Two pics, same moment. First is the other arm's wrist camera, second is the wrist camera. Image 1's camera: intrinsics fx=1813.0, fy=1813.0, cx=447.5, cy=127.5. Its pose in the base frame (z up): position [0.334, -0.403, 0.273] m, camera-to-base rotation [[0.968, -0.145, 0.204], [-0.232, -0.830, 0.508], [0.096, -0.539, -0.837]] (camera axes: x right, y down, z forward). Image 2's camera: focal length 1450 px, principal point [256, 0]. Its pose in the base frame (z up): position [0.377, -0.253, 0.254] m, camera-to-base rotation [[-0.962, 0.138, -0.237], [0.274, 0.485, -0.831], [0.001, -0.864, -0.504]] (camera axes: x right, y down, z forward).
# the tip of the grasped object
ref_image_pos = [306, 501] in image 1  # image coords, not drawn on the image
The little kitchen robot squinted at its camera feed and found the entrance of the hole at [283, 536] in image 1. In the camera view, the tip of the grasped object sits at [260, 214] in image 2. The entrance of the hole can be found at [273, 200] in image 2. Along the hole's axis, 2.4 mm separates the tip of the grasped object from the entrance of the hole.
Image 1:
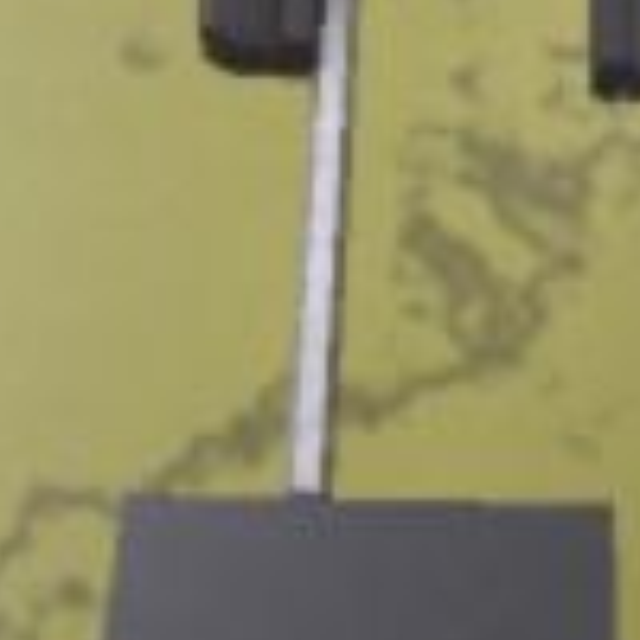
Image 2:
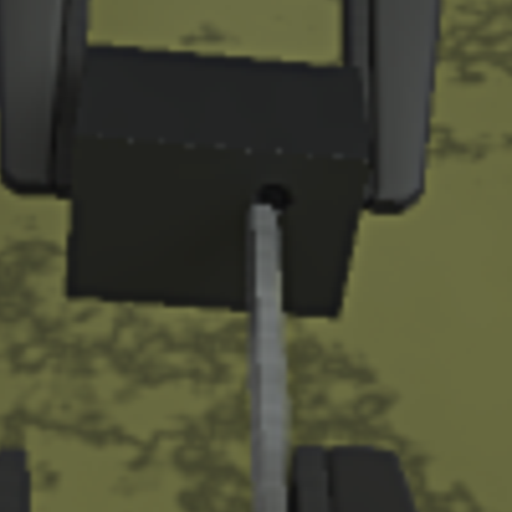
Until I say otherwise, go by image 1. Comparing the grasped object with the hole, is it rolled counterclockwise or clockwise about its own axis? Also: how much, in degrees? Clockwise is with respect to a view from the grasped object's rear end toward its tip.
Hard to tell from this view: probably between 4 degrees clockwise and 45 degrees counterclockwise. A closer look or another angle would help.
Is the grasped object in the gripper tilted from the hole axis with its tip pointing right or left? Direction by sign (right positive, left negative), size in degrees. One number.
1
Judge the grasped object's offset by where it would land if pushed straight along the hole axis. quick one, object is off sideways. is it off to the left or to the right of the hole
to the right
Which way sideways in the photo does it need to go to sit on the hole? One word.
left
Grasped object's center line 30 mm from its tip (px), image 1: [332, 104]
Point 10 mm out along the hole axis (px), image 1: [295, 393]
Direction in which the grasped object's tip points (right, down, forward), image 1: [-0.02, 0.85, -0.53]
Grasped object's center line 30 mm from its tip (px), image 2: [270, 442]
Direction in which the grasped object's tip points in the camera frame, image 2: [-0.02, -0.49, 0.87]
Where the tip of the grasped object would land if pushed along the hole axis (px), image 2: [260, 198]
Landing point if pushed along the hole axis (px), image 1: [304, 536]
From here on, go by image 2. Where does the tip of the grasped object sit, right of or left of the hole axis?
Left
